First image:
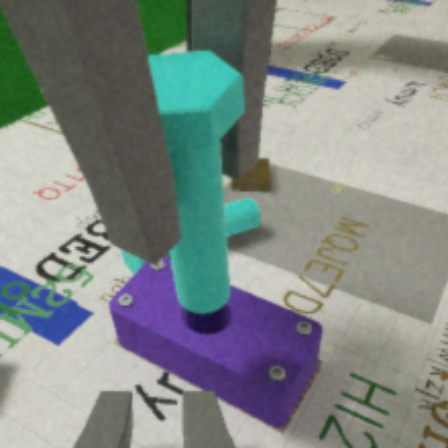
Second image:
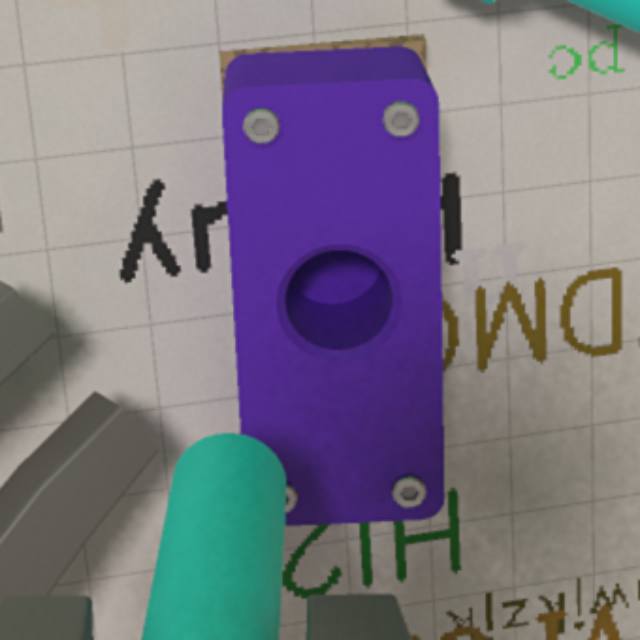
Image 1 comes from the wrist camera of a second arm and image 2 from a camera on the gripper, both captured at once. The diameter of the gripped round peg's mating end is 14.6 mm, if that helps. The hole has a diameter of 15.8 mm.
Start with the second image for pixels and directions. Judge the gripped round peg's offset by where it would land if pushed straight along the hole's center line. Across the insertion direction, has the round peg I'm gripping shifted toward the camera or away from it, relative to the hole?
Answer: It has shifted away from the camera.

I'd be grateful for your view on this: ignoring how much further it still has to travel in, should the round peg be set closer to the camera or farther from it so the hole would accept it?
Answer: closer

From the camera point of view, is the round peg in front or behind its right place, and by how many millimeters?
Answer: Behind, 10.4 mm

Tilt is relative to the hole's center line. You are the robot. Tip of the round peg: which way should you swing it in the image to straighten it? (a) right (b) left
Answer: b

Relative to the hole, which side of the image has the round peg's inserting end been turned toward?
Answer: Right

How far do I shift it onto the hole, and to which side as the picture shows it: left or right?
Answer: 16.2 mm to the right

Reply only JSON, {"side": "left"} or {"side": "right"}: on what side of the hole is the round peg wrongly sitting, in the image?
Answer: {"side": "left"}
